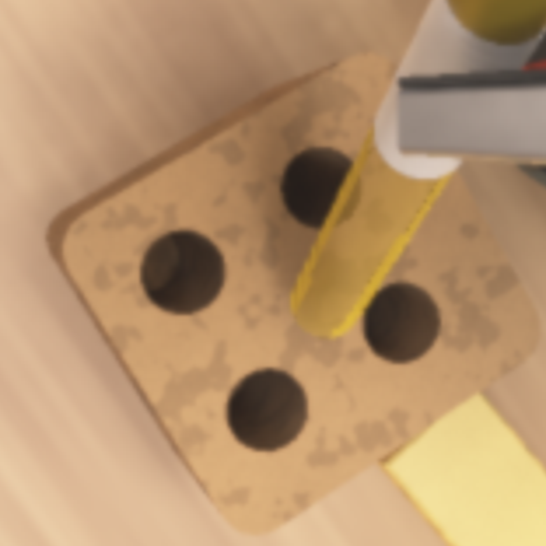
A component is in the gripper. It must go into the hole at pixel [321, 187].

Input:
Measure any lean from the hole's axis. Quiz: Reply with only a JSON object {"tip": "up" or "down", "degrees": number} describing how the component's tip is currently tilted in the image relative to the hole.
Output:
{"tip": "down", "degrees": 21}
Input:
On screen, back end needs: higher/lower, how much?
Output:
Lower, 21°
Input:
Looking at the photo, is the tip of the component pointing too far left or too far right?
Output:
It's pointing too far right.
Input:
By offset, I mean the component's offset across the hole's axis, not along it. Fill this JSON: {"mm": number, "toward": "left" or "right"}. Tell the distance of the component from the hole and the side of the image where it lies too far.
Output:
{"mm": 0.9, "toward": "left"}
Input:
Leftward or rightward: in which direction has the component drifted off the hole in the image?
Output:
Leftward
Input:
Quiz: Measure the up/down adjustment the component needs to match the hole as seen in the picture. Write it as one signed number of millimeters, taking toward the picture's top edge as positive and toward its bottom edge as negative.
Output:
+13.5 mm
